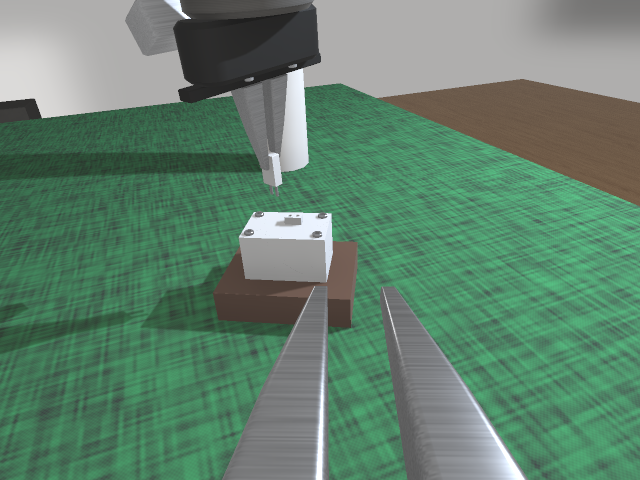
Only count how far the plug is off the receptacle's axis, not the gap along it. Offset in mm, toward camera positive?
-4 mm
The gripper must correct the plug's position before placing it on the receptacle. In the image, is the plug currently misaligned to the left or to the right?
To the left
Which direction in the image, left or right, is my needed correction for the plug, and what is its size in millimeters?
Right, 11 mm
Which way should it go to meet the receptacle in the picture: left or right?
Right
